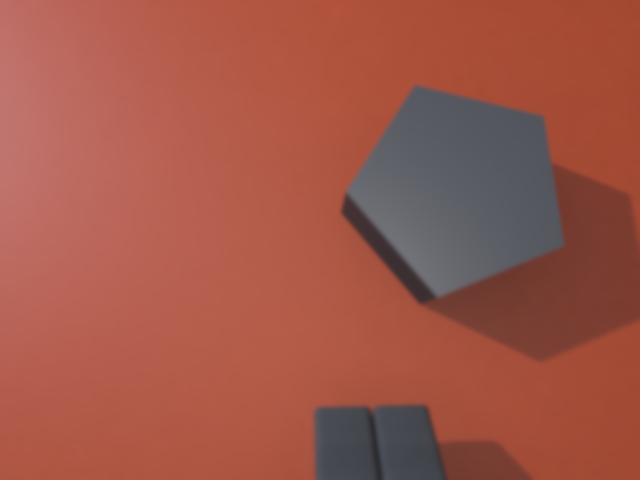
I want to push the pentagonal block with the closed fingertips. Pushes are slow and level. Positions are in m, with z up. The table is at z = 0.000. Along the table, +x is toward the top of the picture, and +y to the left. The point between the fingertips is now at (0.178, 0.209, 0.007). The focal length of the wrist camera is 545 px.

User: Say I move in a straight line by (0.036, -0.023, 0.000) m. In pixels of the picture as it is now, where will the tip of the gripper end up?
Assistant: (491, 213)

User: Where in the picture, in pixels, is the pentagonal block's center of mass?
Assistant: (450, 196)

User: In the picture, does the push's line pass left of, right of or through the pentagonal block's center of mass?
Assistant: Right of it

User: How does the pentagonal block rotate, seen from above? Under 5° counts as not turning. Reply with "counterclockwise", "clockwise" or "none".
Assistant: counterclockwise
